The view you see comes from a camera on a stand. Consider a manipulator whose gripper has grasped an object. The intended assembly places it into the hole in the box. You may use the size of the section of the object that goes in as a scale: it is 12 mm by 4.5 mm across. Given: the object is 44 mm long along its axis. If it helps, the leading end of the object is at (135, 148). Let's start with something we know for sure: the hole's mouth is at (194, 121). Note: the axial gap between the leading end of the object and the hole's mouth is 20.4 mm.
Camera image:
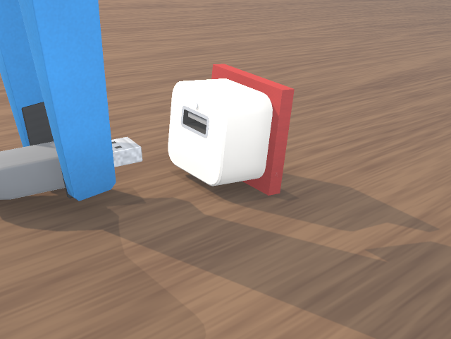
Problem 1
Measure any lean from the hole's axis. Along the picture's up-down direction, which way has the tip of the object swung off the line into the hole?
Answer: Upward

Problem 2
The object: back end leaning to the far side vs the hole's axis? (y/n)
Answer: yes

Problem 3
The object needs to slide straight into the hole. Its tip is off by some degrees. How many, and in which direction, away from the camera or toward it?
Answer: 13.4 degrees, toward the camera.

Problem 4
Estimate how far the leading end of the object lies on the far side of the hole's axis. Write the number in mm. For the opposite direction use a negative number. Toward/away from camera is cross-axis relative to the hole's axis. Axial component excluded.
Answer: 2.2

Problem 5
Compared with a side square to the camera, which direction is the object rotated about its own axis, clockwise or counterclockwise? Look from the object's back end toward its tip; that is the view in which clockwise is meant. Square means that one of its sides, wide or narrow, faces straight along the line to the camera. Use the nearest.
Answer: clockwise
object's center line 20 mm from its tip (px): (67, 162)
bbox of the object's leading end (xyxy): [127, 136, 143, 161]
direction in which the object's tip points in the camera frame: [0.90, -0.20, 0.39]
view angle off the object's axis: 73.7°
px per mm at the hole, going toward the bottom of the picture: 3.3
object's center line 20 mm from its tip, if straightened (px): (71, 156)
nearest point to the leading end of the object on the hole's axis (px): (136, 127)
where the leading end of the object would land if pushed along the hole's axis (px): (192, 141)
